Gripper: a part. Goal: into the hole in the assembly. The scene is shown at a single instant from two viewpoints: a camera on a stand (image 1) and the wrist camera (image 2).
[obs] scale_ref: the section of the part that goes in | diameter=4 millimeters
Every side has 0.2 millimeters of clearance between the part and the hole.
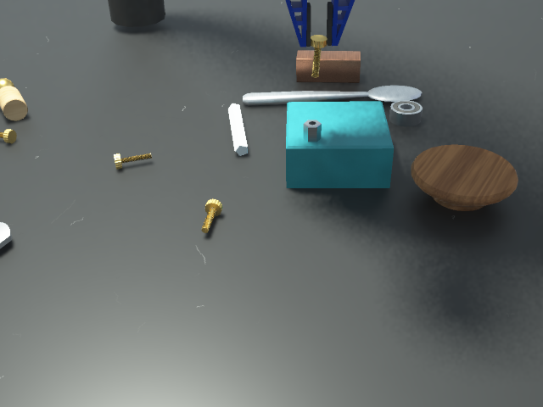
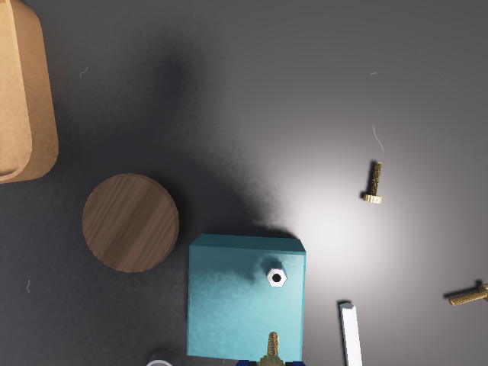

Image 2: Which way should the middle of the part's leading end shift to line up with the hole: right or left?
Right
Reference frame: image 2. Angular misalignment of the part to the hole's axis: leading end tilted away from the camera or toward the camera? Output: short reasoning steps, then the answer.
If it were straight, the part would be seen about 32° from end-on
It's seen about 29° from end-on
Its back end leans 32 - 29 = 3° toward the camera, so its leading end points away from the camera
Answer: Away
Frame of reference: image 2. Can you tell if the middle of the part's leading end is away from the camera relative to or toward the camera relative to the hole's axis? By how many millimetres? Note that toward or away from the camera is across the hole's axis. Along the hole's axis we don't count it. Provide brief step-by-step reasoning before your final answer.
Image 2: leading end at (273, 336), hole at (276, 278)
Image 1: leading end at (315, 76), hole at (312, 123)
Let g be the gap along the axis, d the offset away from image 2's camera, and s the offset to the right in image 2
s ≈ -3.2 mm
In image 2 it looks 21.9 mm out along the axis: 0.38 g + 0.93 d + 0.03 s = 21.9
In image 1 it looks 27.0 mm out along the axis: 0.89 g + 0.45 d - 0.06 s = 27.0
Solving: g = 22.9 mm, d = 14.3 mm
Answer: Away, 14.3 mm
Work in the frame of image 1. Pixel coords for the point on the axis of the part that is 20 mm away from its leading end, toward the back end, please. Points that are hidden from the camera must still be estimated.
(318, 43)
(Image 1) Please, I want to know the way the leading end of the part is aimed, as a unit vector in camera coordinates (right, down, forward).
[-0.04, 0.78, 0.62]
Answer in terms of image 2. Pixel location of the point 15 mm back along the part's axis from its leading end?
(272, 360)
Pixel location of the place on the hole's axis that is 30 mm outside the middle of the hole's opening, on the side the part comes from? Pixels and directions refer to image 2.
(280, 310)
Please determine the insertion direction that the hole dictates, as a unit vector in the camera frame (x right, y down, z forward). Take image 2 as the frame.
[0.08, -0.04, 1.00]
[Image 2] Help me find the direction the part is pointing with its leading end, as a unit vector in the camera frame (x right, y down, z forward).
[0.15, 0.02, 0.99]
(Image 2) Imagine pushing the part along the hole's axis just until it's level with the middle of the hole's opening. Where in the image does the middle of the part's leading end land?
(272, 307)
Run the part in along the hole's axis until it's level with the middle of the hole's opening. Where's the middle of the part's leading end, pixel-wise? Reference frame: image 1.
(314, 111)
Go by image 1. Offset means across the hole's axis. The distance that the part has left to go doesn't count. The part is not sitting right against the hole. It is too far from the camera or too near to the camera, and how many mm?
Too far from the camera, by 14.8 mm.
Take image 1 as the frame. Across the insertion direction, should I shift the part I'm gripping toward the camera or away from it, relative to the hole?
I should shift it toward the camera.
